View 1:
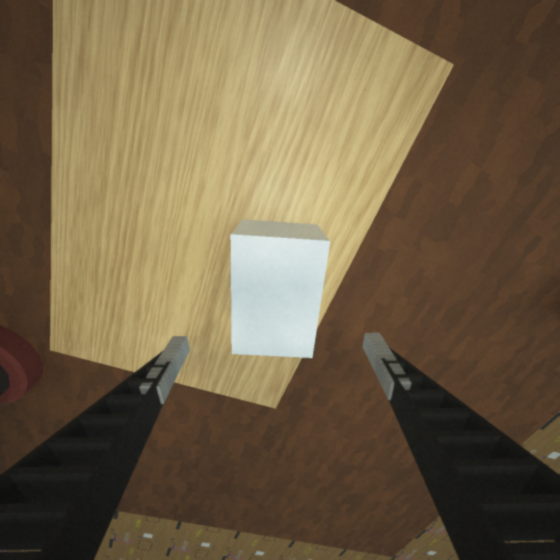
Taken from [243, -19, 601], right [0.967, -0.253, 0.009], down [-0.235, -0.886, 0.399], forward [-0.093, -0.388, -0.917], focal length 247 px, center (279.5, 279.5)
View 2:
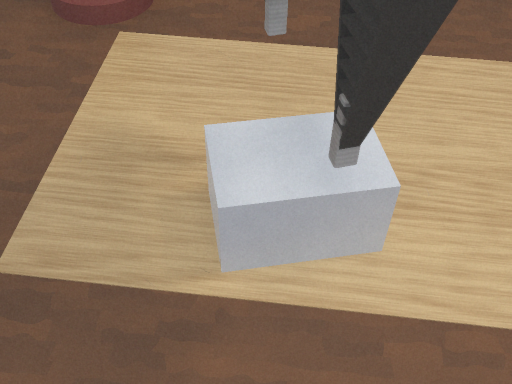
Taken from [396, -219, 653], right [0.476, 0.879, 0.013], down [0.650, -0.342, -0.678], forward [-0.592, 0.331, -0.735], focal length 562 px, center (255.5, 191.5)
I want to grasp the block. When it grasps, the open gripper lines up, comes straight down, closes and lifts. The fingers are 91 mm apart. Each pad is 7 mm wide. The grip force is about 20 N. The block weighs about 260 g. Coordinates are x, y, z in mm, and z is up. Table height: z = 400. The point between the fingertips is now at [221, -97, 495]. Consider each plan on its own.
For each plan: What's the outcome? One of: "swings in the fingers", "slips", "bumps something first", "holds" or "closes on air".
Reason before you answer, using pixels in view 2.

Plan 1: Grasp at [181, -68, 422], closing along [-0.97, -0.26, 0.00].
Open fingertips: [251, 101] and [359, 174]
Their height above the table: 22 mm
Way in: a finger hits the block at [363, 139].
Answer: bumps something first

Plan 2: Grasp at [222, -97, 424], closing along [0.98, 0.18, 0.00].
Open fingertips: [245, 148] and [355, 244]
Their height above the table: 24 mm
Way in: clear.
The fingers overlap it by 29 mm from their tips.
Width at the pads: 73 mm
Once gripped, the pads press on it about 25° from head-on.
Weight: about 260 g
Center of mass: [294, 189], 1 mm horizontally from the middle of where it's gripped
The pads can hold that.
Answer: holds

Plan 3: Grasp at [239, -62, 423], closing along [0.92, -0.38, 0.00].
Open fingertips: [347, 137] and [385, 258]
Their height above the table: 23 mm
Way in: clear.
The fingers overlap it by 30 mm from their tips.
Width at the pads: 60 mm
Once gripped, the pads press on it head-on.
Weight: about 260 g
Center of mass: [294, 189], 40 mm horizontally from the middle of where it's gripped
The pads can hold that.
Answer: holds

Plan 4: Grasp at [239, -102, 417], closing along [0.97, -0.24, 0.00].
Open fingertips: [280, 168] and [331, 295]
Their height above the table: 17 mm
Way in: a finger hits the block at [290, 119].
Answer: bumps something first

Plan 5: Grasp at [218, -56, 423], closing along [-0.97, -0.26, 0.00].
Open fingertips: [295, 127] and [416, 208]
Their height above the table: 23 mm
Way in: clear.
The fingers overlap it by 30 mm from their tips.
They meet a corner or a slope.
That's too steep for friction to hold.
Answer: slips

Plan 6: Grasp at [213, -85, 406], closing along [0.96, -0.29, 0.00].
Open fingertips: [284, 145] and [324, 258]
Their height above the table: 6 mm
Way in: clear.
The fingers overlap it by 47 mm from their tips.
Width at the pads: 60 mm
Once gripped, the pads press on it head-on.
Weight: about 260 g
Center of mass: [294, 189], 10 mm horizontally from the middle of where it's gripped
The pads can hold that.
Answer: holds

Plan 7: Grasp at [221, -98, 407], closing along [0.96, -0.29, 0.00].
Open fingertips: [273, 158] and [313, 277]
Their height above the table: 7 mm
Way in: clear.
The fingers overlap it by 46 mm from their tips.
Width at the pads: 60 mm
Once gripped, the pads press on it head-on.
Weight: about 260 g
Center of mass: [294, 189], 1 mm horizontally from the middle of where it's gripped
The pads can hold that.
Answer: holds

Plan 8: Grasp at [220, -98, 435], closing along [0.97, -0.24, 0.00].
Open fingertips: [271, 124] and [321, 243]
Their height above the table: 35 mm
Way in: clear.
The fingers overlap it by 18 mm from their tips.
Width at the pads: 60 mm
Once gripped, the pads press on it about 5° from head-on.
Weight: about 260 g
Center of mass: [294, 189], 2 mm horizontally from the middle of where it's gripped
The pads can hold that.
Answer: holds
